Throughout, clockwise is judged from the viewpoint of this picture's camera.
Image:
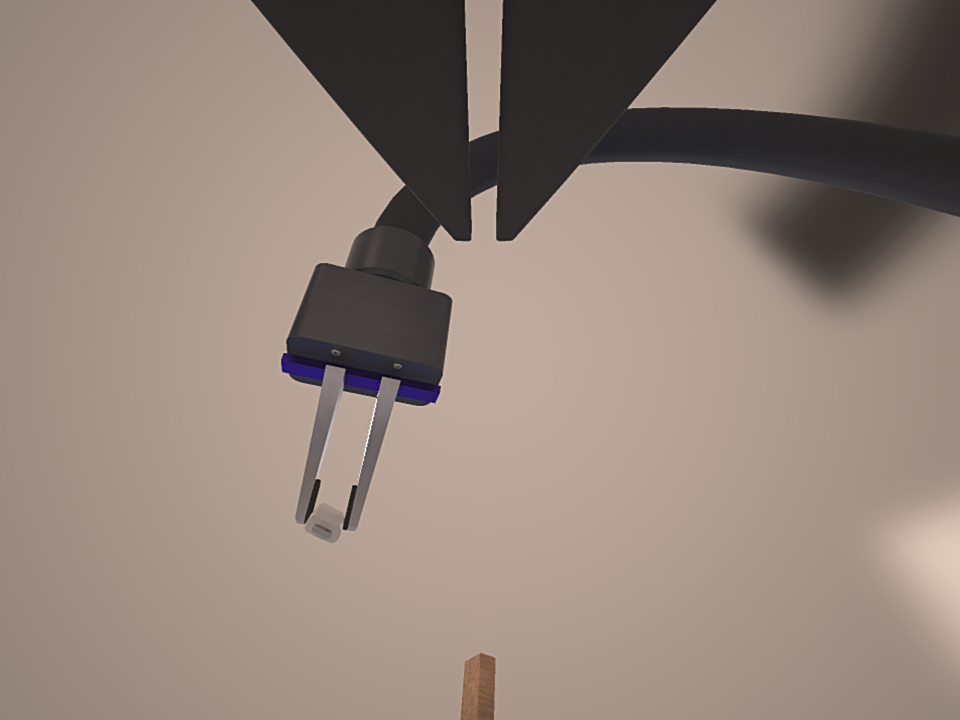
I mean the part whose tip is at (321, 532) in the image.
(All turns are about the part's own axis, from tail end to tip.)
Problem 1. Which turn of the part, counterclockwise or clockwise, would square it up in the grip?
counterclockwise
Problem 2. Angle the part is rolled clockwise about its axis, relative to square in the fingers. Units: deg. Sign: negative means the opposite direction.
17
